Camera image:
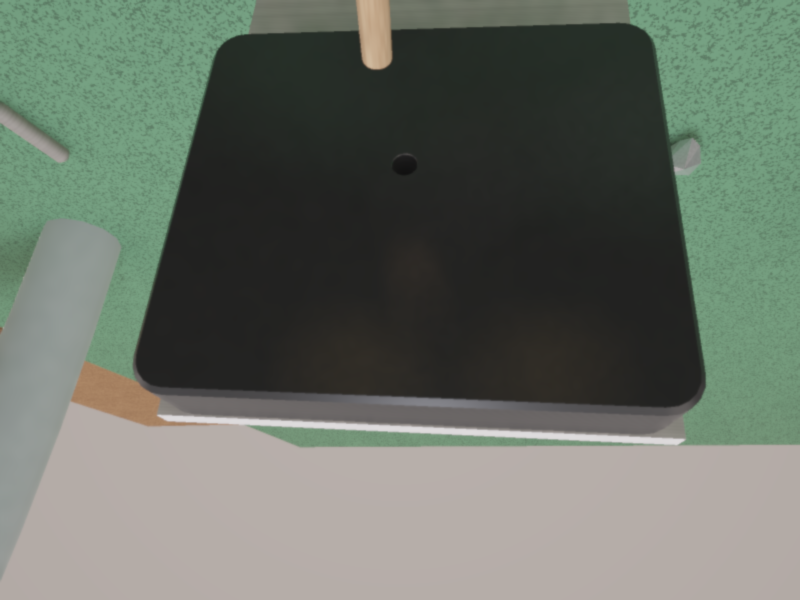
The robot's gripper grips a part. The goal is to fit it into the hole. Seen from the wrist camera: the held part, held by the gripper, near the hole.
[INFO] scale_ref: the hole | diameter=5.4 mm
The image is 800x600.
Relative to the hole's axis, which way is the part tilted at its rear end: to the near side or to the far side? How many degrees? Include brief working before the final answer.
If it were straight, the part would be seen about 48° from end-on
It's seen about 43° from end-on
Its rear end leans 48 - 43 = 5° to the near side, so its tip points to the far side
Answer: near side, 5°
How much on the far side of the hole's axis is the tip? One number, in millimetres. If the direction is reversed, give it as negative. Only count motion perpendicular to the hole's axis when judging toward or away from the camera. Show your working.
Tip at (377, 57), hole at (404, 164)
Gap along the axis ≈ 30.6 mm
Pushed straight in, it lands at (395, 171)
Its miss has a component of 5.8 px to the near side
Scale that way ≈ 3.82 px/mm
Offset = 5.8 / 3.82 = 1.5 mm
Answer: -1.5
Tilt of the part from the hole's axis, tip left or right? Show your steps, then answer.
Tip at (377, 57)
10 mm back along its center line: (373, 8)
If it were straight, that would be at (368, 4)
The difference has a component of 4.2 px right
At about 6.71 px/mm, that's 4.2 / 6.71 = 0.6 mm
Its rear end leans asin(0.6 / 10) = 3° that way, so its tip points left
Answer: left
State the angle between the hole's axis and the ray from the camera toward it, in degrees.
38°
